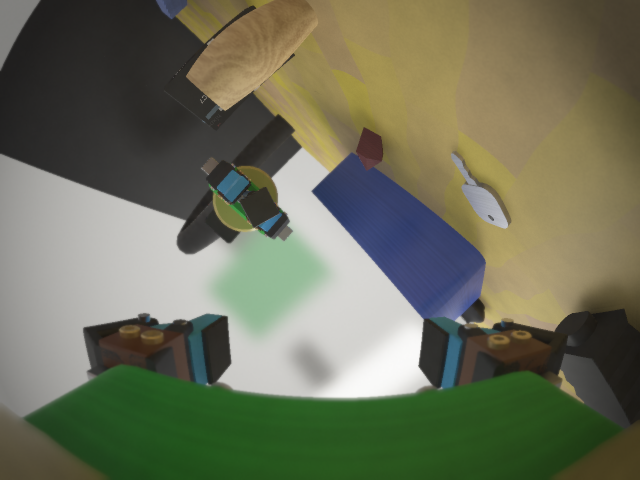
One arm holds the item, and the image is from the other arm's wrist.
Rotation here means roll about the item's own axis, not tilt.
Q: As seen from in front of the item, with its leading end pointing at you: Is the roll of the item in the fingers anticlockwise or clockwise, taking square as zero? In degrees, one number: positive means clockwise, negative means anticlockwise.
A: 20
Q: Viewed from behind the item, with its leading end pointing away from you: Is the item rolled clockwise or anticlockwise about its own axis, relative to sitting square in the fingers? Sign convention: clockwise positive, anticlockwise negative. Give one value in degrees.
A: -20
